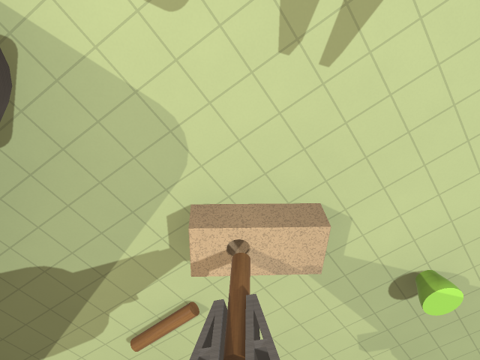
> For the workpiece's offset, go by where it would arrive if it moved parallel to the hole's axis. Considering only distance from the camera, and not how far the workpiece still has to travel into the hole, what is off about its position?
It is too far from the camera
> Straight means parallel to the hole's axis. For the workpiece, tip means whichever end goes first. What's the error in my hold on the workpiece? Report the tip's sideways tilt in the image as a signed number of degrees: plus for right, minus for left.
6°
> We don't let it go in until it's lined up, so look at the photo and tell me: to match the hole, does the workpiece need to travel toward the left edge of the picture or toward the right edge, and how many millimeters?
Toward the left edge, 0.9 mm
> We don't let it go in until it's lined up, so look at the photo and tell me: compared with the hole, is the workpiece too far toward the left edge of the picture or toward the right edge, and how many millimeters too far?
Toward the right edge, 0.9 mm
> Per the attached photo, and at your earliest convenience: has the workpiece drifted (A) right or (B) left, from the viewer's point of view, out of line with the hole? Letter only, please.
A
